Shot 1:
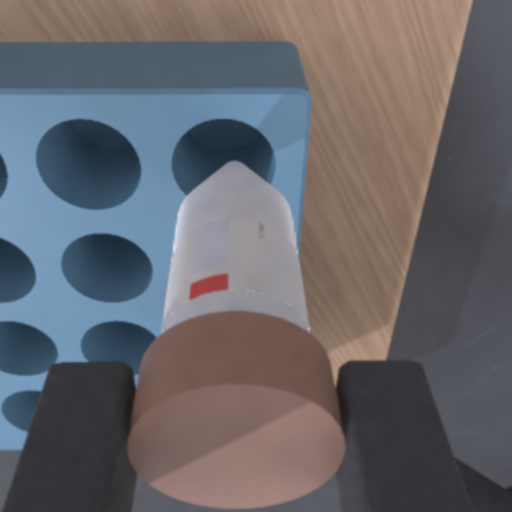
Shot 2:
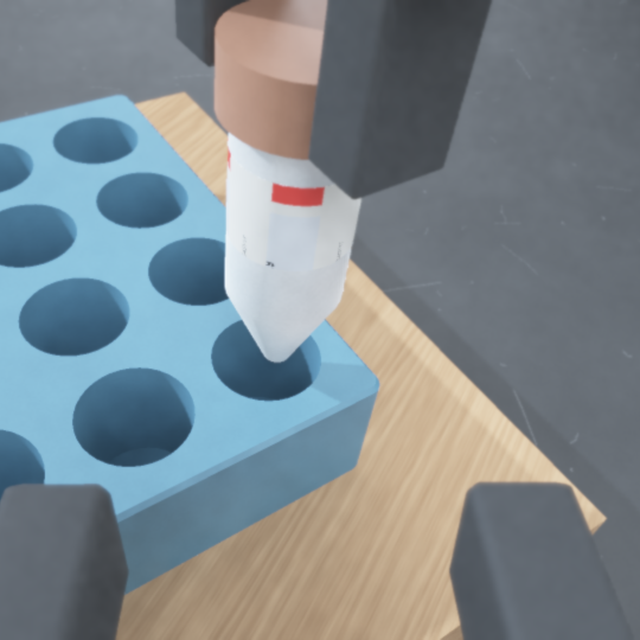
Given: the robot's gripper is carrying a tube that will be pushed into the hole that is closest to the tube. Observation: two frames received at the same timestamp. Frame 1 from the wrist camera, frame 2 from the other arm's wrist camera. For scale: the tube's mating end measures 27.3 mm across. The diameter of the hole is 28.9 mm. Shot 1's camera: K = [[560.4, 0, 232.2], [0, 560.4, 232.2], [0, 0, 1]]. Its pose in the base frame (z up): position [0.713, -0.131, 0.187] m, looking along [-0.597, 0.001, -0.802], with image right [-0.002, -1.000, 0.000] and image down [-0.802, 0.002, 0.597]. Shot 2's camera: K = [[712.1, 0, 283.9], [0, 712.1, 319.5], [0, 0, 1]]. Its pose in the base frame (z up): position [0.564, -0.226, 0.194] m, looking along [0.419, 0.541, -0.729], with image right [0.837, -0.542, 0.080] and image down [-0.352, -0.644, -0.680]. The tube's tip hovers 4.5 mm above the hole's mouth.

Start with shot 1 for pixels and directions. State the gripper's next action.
Move the tube 3 mm left and 1 mm away from the camera. Then push it straight in.

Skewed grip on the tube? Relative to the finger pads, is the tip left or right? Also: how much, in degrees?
0°

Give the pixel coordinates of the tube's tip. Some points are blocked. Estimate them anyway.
[234, 172]

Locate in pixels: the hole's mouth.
[223, 166]

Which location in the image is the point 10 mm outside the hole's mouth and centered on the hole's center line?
[223, 185]

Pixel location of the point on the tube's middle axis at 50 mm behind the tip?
[235, 301]

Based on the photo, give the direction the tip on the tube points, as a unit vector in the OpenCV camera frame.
[0.00, -0.60, 0.80]

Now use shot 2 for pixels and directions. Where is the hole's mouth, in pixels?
[266, 356]

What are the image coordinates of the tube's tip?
[276, 351]

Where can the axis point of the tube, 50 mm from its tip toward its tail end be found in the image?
[293, 193]

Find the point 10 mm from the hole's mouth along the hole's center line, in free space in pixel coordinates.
[268, 330]

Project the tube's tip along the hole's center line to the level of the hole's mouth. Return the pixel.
[275, 363]

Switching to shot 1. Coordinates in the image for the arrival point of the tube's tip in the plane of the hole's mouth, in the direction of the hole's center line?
[234, 163]
